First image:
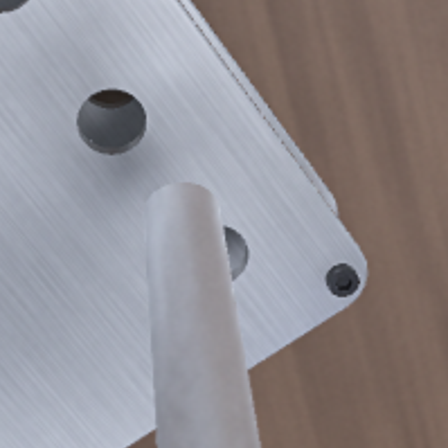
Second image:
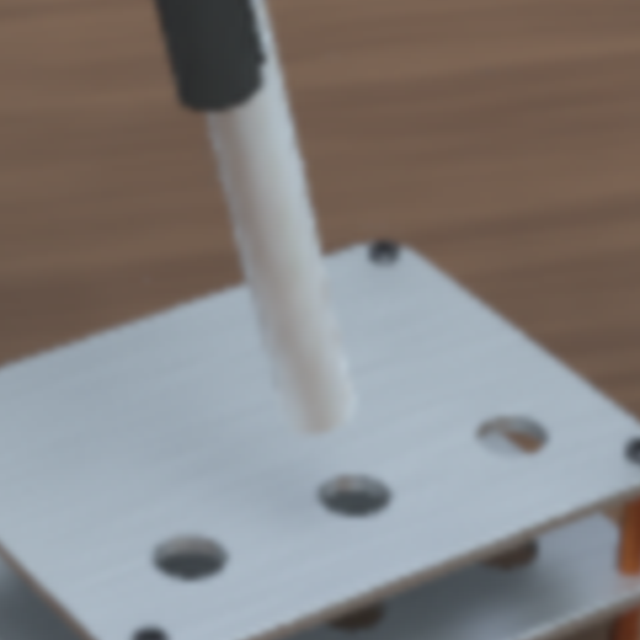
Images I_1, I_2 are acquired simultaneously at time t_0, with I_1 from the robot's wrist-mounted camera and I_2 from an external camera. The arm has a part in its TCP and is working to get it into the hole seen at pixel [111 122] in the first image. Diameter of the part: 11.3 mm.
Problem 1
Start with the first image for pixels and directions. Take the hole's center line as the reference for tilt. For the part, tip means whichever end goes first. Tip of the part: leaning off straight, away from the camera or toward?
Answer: Toward
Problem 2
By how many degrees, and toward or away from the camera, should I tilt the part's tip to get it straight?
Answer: 12 degrees, away from the camera.
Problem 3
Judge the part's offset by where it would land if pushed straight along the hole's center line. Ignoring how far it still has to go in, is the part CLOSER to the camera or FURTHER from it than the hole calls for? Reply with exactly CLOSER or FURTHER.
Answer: FURTHER
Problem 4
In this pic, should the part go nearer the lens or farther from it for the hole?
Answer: Nearer
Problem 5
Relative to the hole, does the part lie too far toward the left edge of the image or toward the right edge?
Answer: It lies too far toward the right edge.
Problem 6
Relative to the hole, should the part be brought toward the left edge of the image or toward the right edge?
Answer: It should be brought toward the left edge.
